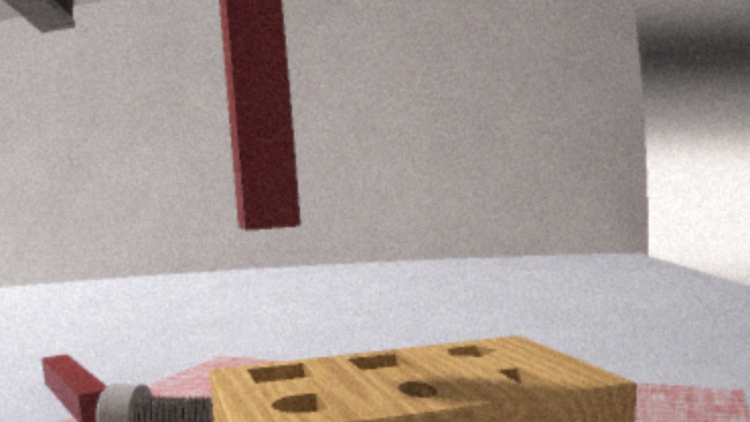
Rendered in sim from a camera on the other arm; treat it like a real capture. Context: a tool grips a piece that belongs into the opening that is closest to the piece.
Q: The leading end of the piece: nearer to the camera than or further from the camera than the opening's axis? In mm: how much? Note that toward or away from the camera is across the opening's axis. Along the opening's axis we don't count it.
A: Unclear from this view: probably between 5.0 mm nearer and 6.0 mm further. I'd look again from closer, or from another side.
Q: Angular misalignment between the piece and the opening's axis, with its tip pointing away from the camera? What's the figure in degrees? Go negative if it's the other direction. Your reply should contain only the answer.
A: 0
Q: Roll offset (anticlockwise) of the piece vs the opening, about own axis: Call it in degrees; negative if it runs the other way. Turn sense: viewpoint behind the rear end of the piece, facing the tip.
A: 0
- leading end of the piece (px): [268, 227]
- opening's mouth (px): [280, 372]
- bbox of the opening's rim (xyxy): [246, 362, 316, 383]
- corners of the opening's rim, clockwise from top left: [246, 369], [303, 362], [316, 376], [255, 383]
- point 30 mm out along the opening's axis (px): [272, 267]
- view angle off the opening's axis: 76 degrees
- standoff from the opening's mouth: 41.1 mm
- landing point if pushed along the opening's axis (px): [279, 373]
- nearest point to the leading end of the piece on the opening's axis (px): [269, 227]
